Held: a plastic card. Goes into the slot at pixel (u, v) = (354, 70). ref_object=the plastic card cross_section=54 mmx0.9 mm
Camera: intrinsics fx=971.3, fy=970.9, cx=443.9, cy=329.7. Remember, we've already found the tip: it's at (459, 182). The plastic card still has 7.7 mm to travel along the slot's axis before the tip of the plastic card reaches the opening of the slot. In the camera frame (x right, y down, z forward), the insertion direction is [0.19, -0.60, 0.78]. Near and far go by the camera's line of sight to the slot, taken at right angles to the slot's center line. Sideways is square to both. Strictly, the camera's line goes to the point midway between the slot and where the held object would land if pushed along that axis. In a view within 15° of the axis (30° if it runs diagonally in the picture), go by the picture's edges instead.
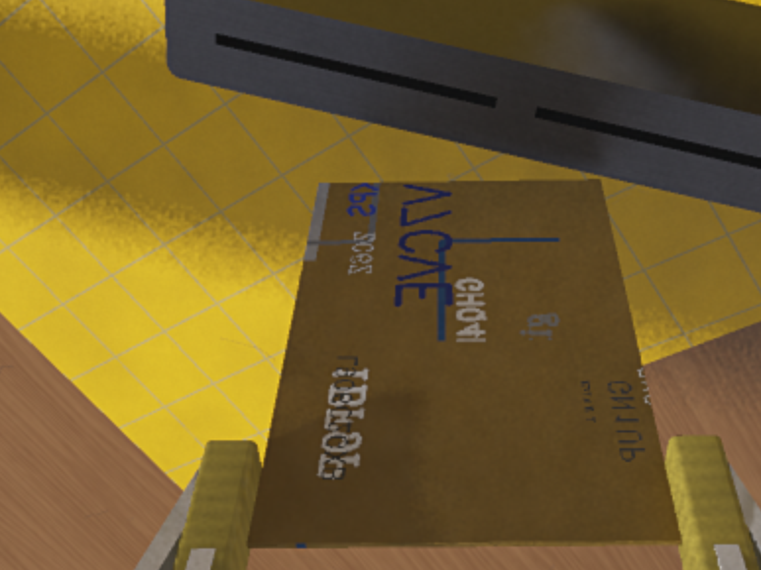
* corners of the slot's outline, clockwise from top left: (216, 33), (496, 97), (494, 108), (216, 44)
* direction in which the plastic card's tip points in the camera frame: [0.01, -0.64, 0.77]
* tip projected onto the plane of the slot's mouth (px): (466, 164)
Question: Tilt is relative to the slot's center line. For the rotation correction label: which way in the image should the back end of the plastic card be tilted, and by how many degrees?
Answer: Left, 11°
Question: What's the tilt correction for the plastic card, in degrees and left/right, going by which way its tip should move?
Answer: 11° right
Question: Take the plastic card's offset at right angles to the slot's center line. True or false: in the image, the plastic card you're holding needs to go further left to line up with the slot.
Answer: True
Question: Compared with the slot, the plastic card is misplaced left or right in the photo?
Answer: Right
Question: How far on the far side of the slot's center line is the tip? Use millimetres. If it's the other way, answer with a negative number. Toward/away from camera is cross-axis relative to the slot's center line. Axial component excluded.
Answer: 6.5
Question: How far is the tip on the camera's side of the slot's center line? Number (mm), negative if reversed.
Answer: -6.5
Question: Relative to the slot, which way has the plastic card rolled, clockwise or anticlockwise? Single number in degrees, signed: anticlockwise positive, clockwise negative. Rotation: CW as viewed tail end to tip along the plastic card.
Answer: 10
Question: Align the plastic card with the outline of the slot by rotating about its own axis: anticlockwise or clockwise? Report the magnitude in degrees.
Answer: clockwise, 10°
